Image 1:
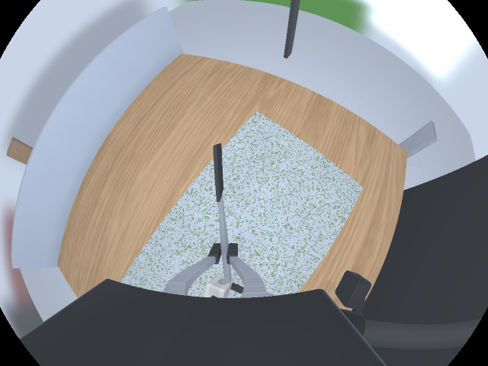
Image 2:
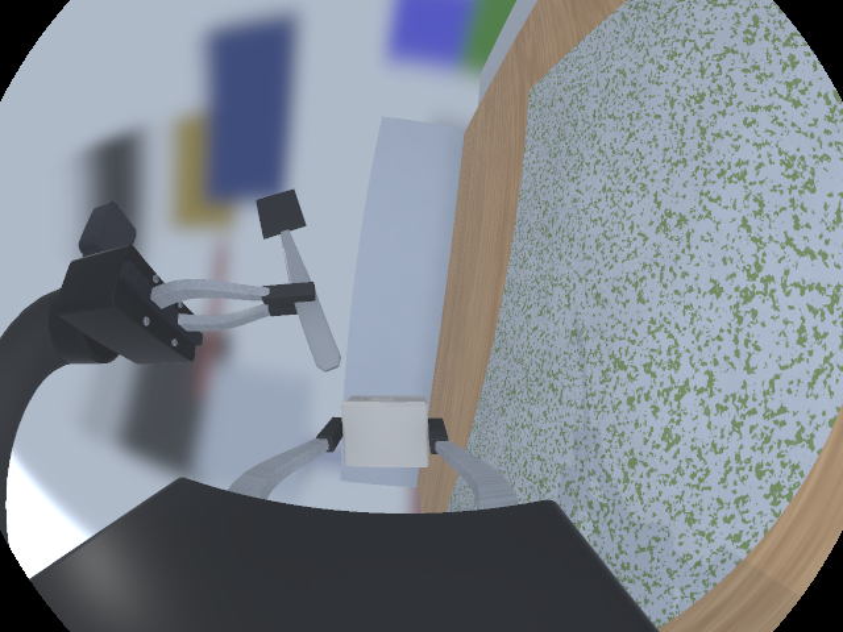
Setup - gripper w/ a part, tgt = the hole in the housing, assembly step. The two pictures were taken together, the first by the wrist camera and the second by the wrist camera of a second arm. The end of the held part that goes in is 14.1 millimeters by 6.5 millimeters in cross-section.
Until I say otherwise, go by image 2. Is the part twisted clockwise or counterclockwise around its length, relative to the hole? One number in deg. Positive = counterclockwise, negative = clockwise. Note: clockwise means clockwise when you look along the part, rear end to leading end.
16
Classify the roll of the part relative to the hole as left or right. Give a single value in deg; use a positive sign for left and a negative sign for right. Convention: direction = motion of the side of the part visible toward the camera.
-16
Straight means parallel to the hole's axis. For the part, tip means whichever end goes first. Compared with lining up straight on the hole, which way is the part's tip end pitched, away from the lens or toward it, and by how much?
Toward the lens, 19°
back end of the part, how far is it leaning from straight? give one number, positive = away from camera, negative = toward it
+19°
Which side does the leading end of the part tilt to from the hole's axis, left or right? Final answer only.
Right
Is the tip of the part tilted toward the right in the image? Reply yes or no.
yes
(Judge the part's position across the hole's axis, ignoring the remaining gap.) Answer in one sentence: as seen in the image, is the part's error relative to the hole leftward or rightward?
Its error is leftward.
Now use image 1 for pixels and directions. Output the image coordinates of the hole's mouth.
x=223, y=281
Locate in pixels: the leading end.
x=228, y=280
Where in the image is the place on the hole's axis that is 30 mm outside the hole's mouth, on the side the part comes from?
x=229, y=261
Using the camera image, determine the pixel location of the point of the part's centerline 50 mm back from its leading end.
x=224, y=244
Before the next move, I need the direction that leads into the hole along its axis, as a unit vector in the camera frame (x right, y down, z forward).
[-0.29, 0.95, -0.11]
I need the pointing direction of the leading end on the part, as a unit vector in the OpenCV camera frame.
[0.02, 0.96, 0.27]
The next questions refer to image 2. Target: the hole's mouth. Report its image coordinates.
x=381, y=399
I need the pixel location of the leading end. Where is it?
x=331, y=368
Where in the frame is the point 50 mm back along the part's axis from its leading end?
x=302, y=289
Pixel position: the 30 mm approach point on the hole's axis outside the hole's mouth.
x=380, y=344
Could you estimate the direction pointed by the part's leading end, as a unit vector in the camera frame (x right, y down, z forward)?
[0.45, 0.85, -0.29]
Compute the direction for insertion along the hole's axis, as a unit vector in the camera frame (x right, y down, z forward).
[0.01, 0.99, -0.10]
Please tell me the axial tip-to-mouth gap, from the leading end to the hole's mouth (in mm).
17 mm
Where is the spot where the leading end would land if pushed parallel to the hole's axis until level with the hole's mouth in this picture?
x=332, y=401
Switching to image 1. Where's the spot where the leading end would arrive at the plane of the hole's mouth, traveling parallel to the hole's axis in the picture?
x=224, y=292
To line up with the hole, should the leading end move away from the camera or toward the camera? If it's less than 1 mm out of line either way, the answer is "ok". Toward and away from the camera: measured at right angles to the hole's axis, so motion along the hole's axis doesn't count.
Away
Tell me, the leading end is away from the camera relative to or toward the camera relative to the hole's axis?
Toward
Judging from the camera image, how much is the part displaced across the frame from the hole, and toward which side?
5 mm toward the right
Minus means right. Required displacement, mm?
5 mm
